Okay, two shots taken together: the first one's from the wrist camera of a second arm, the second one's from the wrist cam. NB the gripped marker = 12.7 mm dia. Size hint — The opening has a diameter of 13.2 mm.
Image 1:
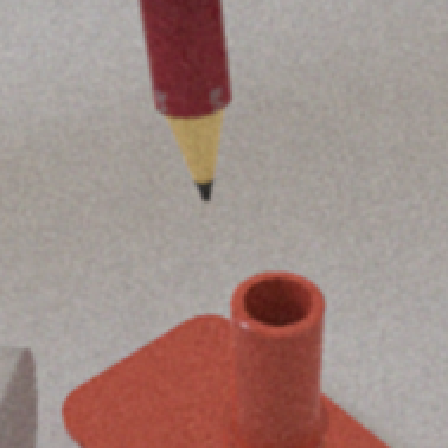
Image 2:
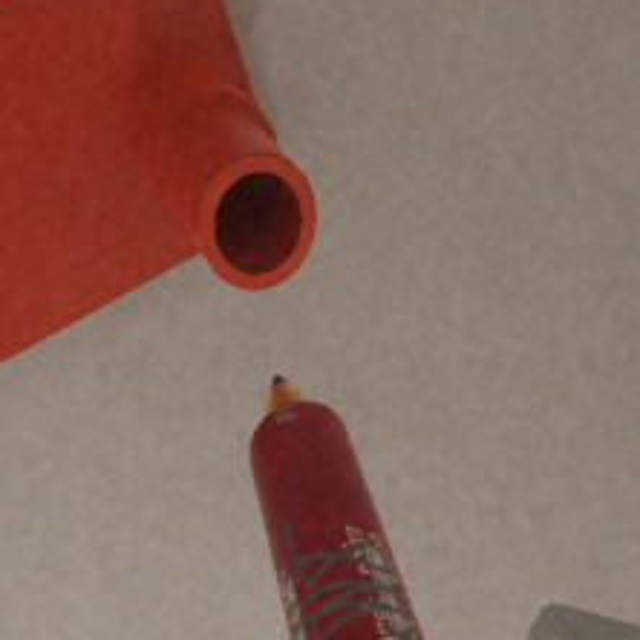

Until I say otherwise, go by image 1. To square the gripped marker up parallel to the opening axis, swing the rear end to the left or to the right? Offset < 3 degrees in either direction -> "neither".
Right
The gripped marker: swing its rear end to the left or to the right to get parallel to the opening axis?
Right
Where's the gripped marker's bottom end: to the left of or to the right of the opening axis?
Left
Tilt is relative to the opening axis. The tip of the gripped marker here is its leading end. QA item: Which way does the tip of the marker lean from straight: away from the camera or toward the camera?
The tip leans 4° toward the camera.
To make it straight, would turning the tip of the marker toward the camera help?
No
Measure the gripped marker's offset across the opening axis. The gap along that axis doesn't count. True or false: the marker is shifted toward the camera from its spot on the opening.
True
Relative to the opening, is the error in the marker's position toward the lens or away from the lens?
Toward the lens
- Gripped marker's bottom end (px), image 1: [206, 200]
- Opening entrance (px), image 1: [277, 301]
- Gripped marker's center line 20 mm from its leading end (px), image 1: [193, 99]
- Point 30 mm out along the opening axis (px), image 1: [280, 173]
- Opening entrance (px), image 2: [258, 224]
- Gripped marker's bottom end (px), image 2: [277, 379]
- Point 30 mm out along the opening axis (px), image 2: [308, 289]
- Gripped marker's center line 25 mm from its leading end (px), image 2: [304, 470]
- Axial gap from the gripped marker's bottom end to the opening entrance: 25.5 mm
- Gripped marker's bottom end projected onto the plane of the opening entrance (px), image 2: [240, 317]
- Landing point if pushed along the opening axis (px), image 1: [210, 307]
